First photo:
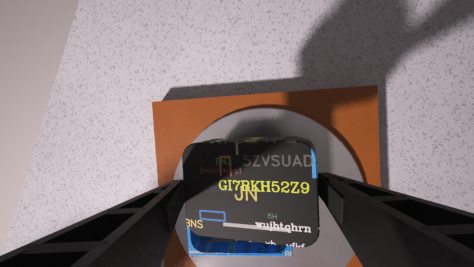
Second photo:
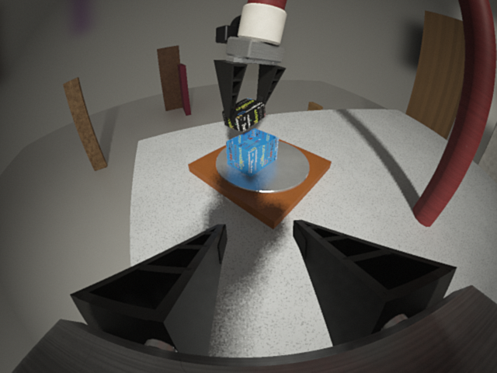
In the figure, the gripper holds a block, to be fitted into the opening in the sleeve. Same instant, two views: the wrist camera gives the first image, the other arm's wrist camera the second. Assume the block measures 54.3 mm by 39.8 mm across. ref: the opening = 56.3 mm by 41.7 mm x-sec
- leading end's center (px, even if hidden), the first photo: (256,178)
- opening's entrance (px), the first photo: (237,217)
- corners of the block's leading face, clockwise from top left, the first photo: (203,140), (313,136), (316,223), (207,214)
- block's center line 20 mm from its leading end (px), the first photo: (245,191)
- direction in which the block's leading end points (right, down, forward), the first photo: [0.30, -0.06, 0.95]
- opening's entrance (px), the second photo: (252,138)
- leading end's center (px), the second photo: (245,119)
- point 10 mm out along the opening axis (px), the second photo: (253,132)
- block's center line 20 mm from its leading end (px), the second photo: (243,107)
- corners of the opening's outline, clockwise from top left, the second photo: (227,141), (254,128), (277,137), (250,151)
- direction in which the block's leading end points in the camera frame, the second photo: [0.12, 0.64, 0.75]
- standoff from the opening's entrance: 17.6 mm
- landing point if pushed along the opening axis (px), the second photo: (245,130)
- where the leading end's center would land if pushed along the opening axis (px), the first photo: (257,170)
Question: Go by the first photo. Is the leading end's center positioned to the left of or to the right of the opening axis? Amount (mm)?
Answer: right, 5.5 mm
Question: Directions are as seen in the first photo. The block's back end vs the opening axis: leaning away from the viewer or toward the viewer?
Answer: away
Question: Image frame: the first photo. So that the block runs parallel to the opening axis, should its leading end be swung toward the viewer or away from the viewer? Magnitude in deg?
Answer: away, 3 degrees
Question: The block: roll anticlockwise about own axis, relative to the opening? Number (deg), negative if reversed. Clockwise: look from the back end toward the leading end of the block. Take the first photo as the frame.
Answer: 0
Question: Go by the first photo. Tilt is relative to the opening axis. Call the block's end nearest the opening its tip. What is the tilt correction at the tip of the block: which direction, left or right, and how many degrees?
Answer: Left, 11°
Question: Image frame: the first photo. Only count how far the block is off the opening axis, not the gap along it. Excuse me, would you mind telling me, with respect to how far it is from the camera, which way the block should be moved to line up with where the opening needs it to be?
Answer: Farther from the camera
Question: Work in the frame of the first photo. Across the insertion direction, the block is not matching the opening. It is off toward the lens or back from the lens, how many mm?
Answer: Toward the lens, 28.5 mm.
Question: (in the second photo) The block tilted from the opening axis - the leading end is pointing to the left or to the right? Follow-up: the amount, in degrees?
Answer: right, 7 degrees
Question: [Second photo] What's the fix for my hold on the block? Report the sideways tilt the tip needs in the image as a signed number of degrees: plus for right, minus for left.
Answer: -7°
